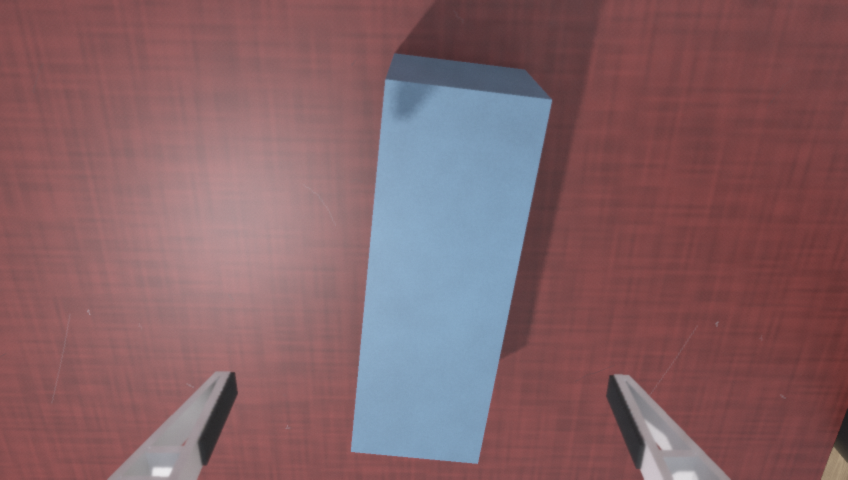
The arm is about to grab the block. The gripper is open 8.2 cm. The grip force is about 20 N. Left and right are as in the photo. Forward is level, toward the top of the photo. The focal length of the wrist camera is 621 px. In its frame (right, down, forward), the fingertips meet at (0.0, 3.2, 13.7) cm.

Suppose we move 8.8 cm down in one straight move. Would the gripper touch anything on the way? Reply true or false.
false

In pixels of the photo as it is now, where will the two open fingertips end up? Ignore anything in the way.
(306, 227) and (540, 228)

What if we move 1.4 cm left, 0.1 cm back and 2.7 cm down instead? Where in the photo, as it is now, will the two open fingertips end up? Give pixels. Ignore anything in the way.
(213, 319) and (526, 322)

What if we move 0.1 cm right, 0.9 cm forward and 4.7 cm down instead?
(282, 253) and (570, 255)
